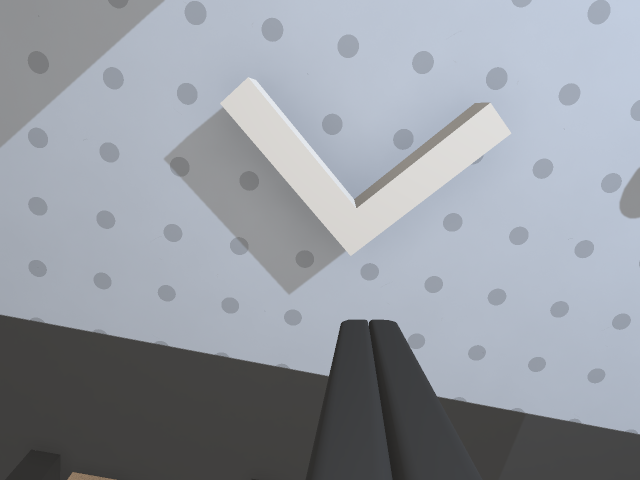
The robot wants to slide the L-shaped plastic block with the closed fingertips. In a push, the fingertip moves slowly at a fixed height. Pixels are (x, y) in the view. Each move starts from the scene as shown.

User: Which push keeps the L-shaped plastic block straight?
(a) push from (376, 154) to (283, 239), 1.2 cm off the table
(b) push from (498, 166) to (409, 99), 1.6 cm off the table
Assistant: (a)

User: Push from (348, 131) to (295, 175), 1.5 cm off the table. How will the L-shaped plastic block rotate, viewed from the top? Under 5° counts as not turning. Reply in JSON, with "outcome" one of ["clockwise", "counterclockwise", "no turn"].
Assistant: {"outcome": "counterclockwise"}

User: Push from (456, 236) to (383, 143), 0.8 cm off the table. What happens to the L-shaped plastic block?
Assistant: It slides, and turns counterclockwise by about 15° (seen from above).
